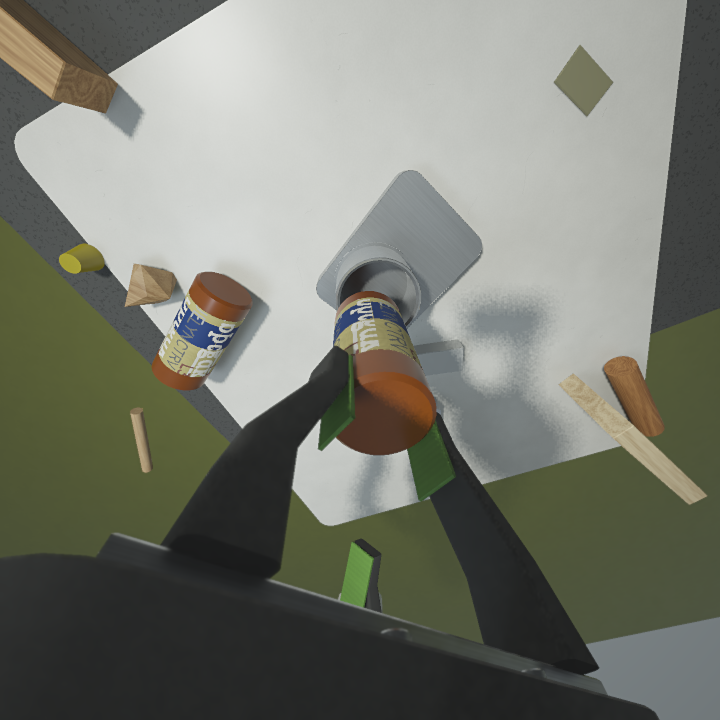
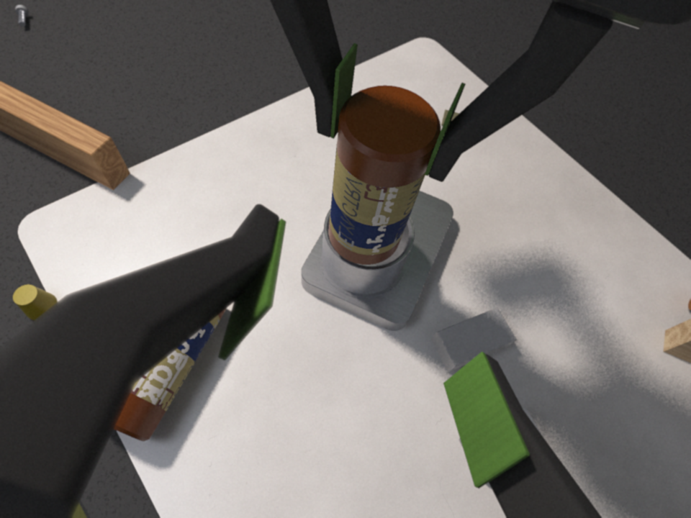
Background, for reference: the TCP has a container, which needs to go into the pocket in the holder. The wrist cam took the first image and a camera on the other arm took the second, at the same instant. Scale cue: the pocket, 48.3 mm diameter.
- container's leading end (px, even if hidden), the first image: [367, 321]
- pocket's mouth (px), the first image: [378, 302]
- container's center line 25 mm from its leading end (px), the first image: [370, 340]
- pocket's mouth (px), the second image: [369, 228]
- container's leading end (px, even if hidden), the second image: [364, 234]
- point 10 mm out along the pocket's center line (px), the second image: [371, 219]
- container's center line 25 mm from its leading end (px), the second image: [369, 209]
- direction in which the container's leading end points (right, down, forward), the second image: [-0.08, 0.46, 0.88]
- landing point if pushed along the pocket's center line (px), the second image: [362, 243]
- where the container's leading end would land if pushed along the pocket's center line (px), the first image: [366, 315]
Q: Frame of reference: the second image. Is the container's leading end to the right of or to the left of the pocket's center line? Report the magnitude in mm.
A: left, 2.3 mm
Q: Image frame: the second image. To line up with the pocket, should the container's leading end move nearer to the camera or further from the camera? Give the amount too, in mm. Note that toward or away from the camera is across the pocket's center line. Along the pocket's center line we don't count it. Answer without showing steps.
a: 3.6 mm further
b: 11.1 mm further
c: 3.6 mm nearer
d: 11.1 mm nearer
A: b
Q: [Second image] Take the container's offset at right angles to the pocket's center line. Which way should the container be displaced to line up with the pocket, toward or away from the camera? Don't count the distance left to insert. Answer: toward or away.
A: away
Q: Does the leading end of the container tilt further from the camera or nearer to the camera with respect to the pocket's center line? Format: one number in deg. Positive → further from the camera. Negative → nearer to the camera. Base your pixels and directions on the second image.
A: 0
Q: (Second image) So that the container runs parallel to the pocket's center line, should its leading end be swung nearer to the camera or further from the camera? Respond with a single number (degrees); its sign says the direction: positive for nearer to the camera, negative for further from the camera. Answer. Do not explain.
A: 0
